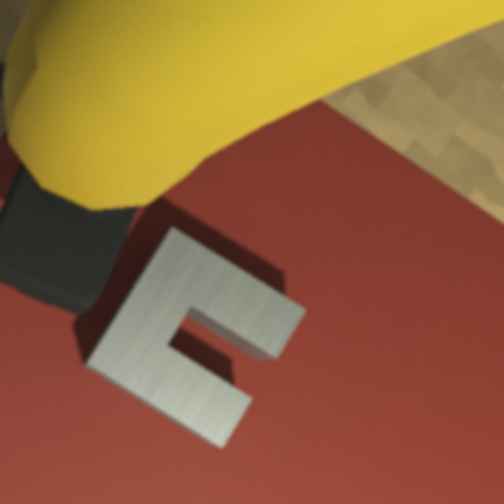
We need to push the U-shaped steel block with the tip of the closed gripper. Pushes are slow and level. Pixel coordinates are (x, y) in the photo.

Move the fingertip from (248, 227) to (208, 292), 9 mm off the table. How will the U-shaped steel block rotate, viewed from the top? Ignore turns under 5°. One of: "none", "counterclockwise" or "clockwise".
none
